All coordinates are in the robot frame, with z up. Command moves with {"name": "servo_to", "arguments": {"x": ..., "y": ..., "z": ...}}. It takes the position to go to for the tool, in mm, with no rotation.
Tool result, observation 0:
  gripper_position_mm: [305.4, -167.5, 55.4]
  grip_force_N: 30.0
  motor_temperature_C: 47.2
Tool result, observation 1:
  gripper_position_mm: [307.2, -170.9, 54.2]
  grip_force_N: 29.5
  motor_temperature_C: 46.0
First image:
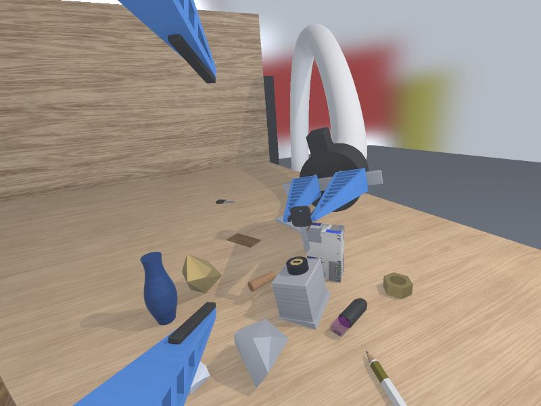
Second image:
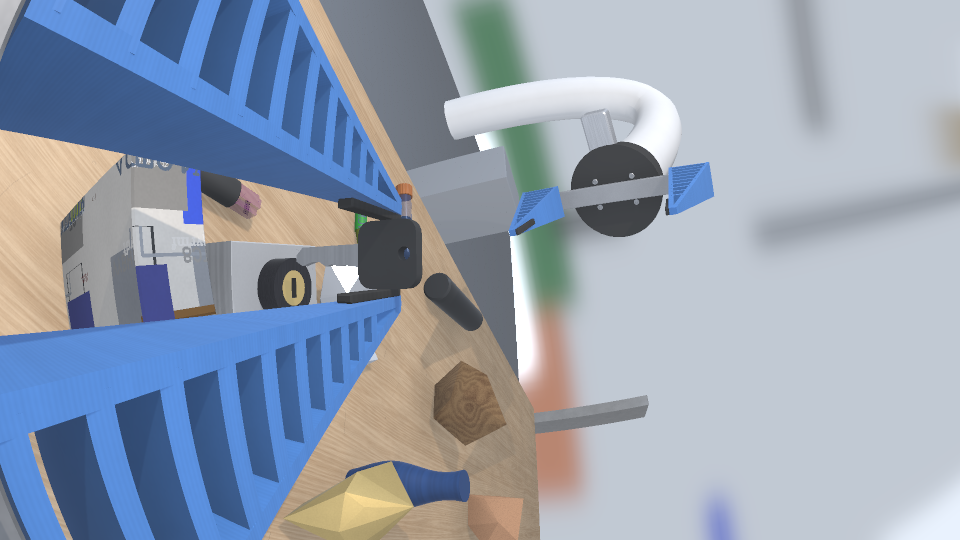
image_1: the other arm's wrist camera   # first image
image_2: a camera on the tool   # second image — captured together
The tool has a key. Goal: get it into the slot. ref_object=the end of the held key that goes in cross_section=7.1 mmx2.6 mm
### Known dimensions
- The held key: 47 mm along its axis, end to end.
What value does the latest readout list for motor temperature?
46.0 C
